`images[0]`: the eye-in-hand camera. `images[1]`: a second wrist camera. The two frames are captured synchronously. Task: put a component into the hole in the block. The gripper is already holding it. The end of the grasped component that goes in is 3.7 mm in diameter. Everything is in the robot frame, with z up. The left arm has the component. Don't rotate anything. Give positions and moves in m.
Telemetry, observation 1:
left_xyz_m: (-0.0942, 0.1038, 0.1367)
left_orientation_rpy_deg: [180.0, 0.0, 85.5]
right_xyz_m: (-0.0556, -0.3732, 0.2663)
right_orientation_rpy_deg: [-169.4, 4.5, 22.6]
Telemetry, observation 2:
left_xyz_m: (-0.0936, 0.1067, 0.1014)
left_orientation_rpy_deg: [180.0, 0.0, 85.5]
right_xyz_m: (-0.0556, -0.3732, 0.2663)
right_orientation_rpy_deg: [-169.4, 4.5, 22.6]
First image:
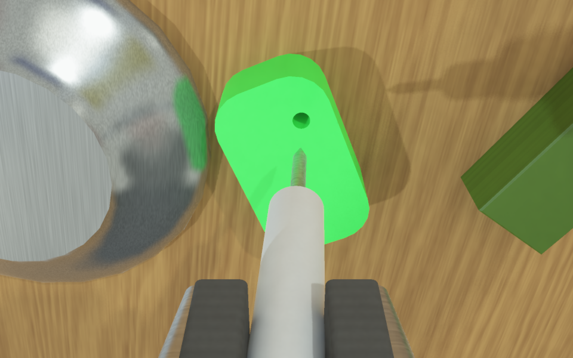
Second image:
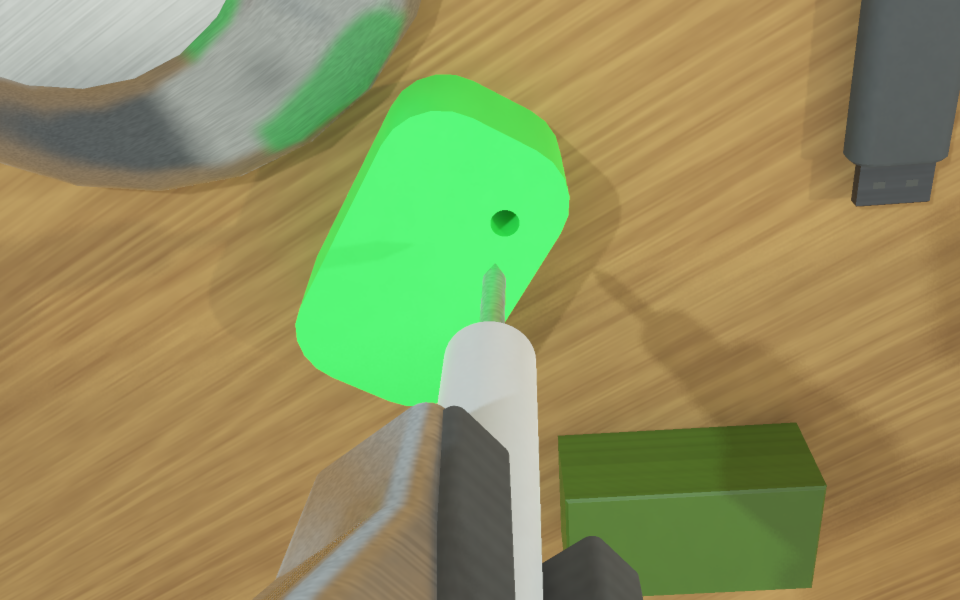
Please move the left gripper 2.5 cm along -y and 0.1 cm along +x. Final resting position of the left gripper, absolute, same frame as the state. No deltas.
(-0.0926, 0.0817, 0.1014)
